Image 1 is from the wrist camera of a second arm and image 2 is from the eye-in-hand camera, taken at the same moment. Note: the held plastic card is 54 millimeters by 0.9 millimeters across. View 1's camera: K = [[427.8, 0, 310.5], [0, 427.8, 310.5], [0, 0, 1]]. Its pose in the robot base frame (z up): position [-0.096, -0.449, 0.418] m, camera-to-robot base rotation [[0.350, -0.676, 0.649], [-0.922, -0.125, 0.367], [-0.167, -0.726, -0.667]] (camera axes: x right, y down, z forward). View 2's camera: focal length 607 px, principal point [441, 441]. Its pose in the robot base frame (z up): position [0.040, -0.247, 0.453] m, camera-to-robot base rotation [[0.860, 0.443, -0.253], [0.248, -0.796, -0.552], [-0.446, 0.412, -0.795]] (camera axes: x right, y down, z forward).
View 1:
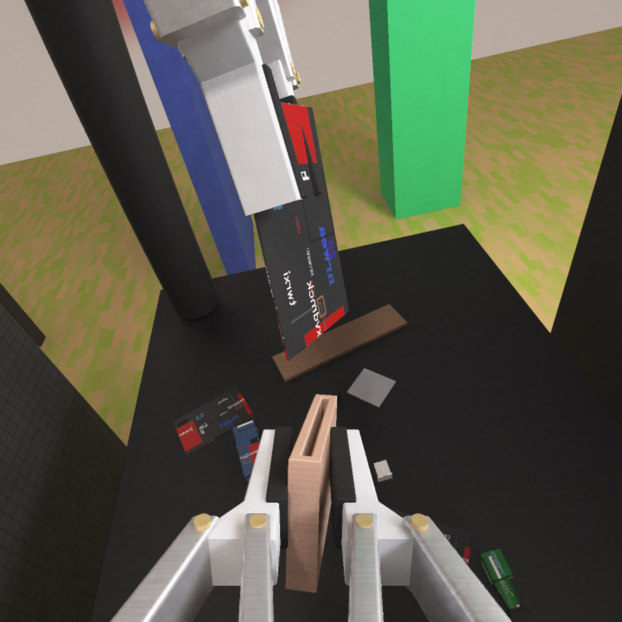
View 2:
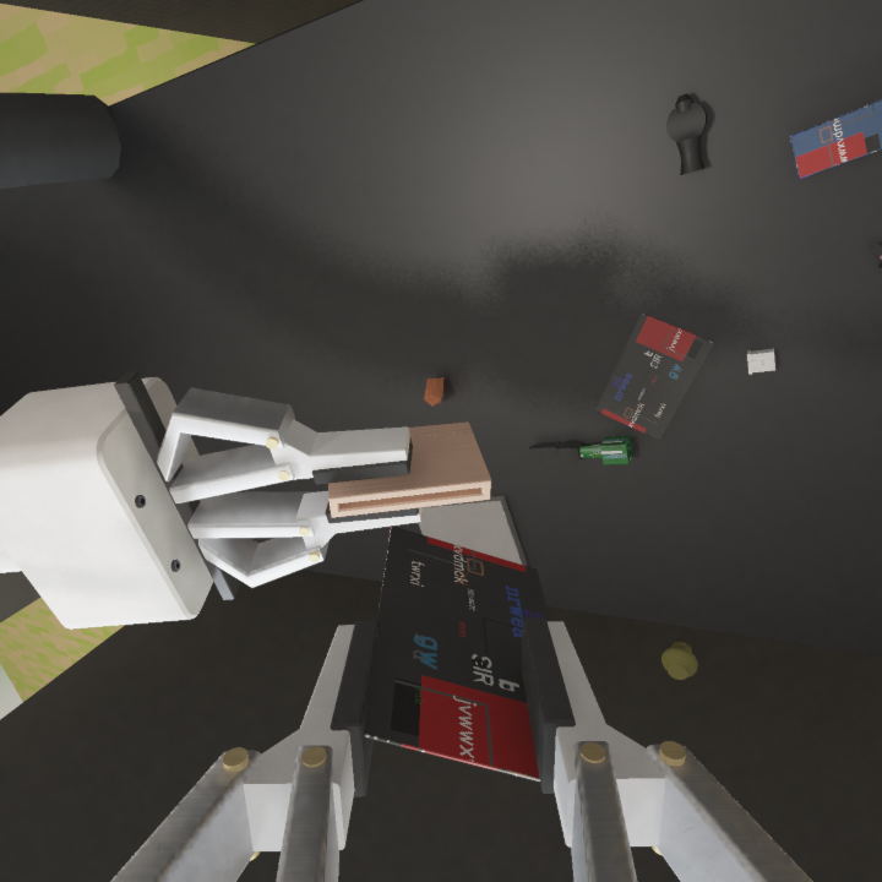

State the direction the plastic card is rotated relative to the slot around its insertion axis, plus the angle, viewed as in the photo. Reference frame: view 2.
clockwise, 20.5°

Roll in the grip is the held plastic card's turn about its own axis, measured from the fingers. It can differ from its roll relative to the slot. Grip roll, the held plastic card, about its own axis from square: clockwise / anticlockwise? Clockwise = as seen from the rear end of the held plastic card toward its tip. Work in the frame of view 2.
Clockwise

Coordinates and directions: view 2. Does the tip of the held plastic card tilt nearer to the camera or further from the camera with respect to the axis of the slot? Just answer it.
Further

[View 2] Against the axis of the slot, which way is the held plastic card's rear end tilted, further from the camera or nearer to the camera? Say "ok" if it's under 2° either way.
Nearer

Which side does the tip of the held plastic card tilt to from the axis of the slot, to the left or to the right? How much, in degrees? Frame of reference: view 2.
7.5° right
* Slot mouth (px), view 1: [317, 421]
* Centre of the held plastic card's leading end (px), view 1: [322, 333]
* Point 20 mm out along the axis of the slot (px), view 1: [319, 369]
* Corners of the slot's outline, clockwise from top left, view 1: [322, 397], [328, 397], [310, 455], [301, 454]
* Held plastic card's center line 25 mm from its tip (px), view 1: [309, 272]
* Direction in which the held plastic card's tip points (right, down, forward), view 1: [0.19, 0.95, 0.26]
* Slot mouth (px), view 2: [412, 499]
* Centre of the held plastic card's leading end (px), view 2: [465, 548]
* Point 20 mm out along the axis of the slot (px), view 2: [419, 534]
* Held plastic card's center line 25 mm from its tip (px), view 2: [468, 592]
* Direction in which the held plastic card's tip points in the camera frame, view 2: [0.00, -0.39, 0.92]
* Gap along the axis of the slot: 30.8 mm
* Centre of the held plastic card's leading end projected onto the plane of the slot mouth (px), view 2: [449, 493]
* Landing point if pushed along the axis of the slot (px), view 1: [319, 407]
